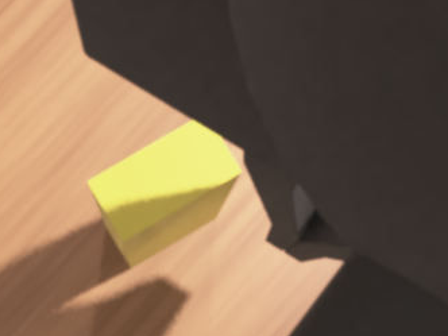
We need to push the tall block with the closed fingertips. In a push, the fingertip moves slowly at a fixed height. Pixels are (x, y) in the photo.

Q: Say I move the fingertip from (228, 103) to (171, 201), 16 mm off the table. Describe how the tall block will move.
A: It slides along with almost no turn.
